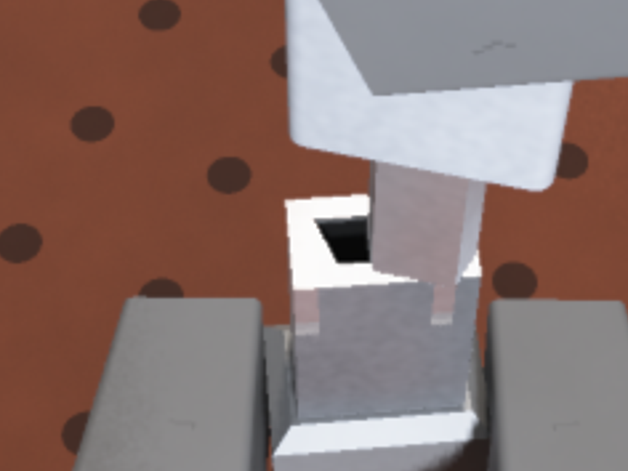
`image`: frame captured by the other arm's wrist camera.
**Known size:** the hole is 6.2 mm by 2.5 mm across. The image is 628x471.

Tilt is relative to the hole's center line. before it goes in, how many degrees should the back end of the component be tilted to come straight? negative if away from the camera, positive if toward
-3°
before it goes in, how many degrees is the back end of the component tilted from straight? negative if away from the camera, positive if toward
+3°
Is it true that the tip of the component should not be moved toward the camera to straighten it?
No
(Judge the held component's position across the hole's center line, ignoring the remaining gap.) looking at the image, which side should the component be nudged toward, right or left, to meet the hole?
left
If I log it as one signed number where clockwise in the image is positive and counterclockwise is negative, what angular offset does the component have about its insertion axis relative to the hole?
18°
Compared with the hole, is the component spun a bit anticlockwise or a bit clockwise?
clockwise
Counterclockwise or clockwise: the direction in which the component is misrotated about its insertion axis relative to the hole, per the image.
clockwise
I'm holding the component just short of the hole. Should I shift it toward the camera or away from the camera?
I should shift it away from the camera.
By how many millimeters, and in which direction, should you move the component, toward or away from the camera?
3.1 mm away from the camera
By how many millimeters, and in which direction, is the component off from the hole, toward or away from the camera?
3.1 mm toward the camera
